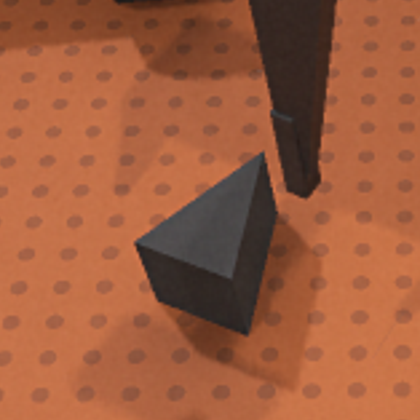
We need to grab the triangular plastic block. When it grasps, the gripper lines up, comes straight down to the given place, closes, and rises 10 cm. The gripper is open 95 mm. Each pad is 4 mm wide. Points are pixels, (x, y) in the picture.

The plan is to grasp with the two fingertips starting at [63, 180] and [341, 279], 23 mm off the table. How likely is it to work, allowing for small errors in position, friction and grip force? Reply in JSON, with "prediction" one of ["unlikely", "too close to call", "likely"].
{"prediction": "likely"}
